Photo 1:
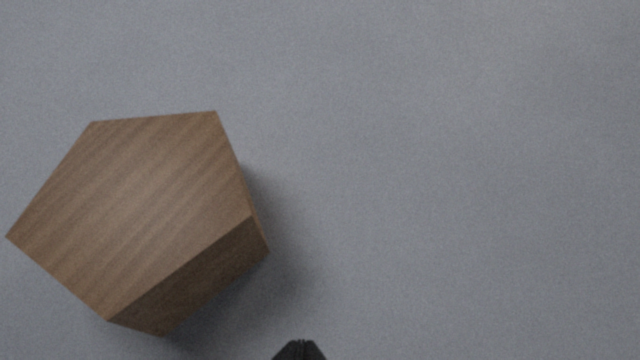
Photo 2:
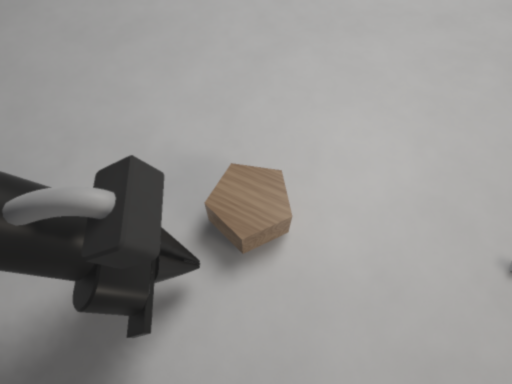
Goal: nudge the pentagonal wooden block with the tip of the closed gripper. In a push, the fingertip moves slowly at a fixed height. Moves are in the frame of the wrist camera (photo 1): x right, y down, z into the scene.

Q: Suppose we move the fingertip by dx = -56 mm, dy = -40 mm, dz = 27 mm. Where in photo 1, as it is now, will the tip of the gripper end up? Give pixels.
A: (154, 210)

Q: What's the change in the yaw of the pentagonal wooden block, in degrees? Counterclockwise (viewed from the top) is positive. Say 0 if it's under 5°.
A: 0

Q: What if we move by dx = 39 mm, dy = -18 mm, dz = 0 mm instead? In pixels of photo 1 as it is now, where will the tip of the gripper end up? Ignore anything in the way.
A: (436, 294)

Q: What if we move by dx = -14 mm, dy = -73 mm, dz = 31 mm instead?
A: (270, 122)

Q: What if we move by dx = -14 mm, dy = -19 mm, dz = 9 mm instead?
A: (258, 280)

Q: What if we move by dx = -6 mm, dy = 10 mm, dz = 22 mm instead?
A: (288, 351)

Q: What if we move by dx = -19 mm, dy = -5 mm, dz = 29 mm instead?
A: (256, 304)
